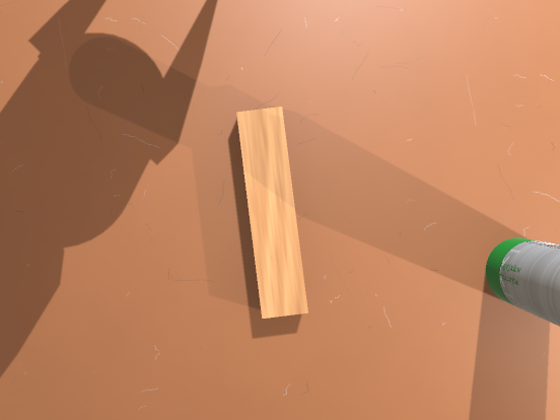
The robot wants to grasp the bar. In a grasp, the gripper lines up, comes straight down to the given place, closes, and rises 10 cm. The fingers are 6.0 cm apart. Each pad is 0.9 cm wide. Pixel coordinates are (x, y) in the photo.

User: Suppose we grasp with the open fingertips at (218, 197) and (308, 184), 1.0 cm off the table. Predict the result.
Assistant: It's held firmly, and lifts cleanly.
